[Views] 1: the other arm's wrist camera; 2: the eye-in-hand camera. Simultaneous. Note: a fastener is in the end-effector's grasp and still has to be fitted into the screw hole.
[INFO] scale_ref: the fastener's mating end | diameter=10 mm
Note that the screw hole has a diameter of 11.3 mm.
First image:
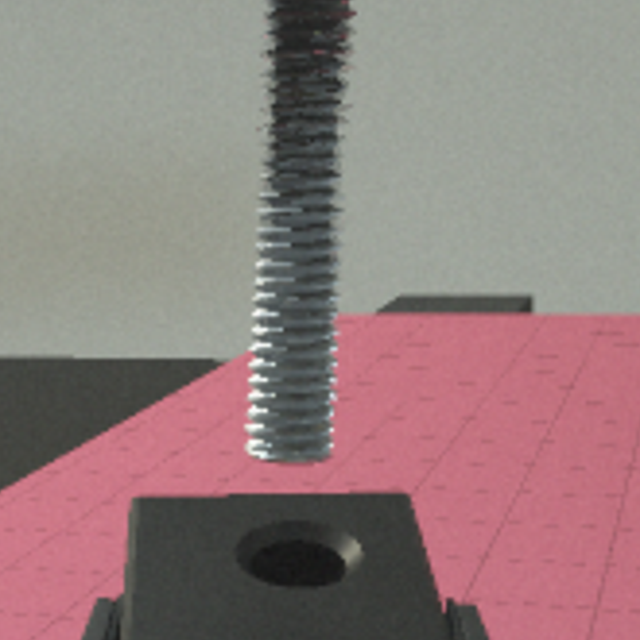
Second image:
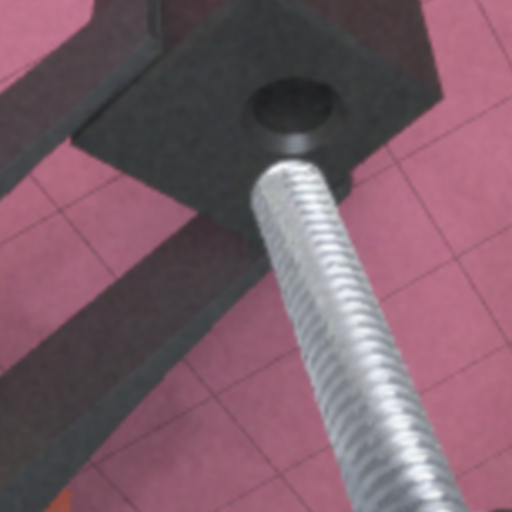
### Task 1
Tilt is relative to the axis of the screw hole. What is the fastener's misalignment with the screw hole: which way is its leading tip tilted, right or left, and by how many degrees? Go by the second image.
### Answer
Left, 12.0 degrees
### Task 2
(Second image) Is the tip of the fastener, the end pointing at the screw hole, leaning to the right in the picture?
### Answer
No
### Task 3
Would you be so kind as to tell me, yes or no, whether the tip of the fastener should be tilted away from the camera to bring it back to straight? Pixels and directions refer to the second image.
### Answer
No
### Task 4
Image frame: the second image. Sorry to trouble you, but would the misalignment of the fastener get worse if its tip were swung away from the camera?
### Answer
Yes
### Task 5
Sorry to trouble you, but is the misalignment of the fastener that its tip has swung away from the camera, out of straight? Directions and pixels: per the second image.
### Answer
Yes
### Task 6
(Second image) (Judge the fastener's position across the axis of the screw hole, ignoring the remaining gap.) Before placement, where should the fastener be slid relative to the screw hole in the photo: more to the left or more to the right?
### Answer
It should be slid more to the right.
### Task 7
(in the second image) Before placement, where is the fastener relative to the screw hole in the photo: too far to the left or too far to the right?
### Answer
It's too far to the left.
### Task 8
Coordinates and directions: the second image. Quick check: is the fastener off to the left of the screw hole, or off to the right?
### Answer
It's off to the left.
